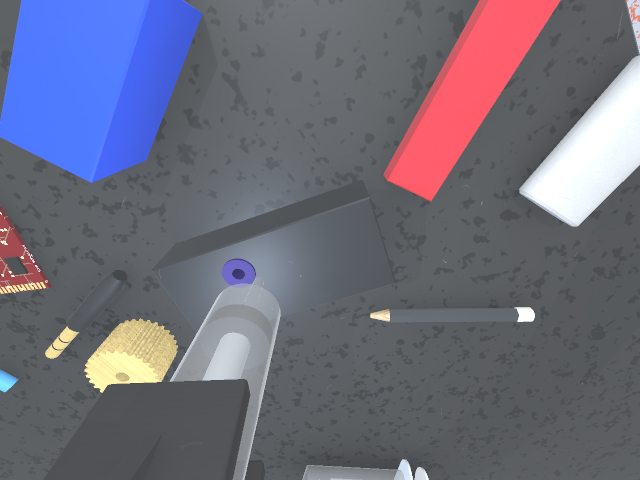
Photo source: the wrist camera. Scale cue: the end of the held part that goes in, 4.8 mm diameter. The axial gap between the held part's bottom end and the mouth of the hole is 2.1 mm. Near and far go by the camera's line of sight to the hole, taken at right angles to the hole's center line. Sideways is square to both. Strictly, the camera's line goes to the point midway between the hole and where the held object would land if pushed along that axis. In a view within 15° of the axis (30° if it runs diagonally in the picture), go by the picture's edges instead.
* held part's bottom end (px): (259, 281)
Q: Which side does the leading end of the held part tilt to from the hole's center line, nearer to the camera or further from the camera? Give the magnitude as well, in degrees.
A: further, 2°
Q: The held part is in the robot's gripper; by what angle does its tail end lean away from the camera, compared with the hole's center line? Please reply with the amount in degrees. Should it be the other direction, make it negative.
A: -2
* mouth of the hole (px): (238, 274)
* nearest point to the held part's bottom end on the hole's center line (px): (237, 277)
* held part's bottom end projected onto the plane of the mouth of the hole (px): (260, 278)
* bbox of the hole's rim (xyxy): [232, 268, 244, 279]
